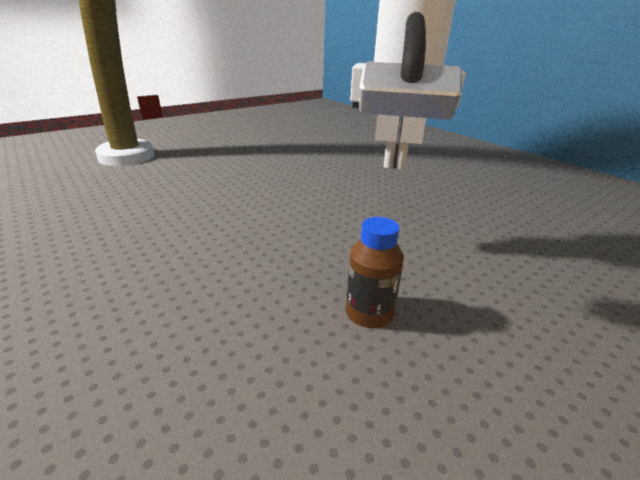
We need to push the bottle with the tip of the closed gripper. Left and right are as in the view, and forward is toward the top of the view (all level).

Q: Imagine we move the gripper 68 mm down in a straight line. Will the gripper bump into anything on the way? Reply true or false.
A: false
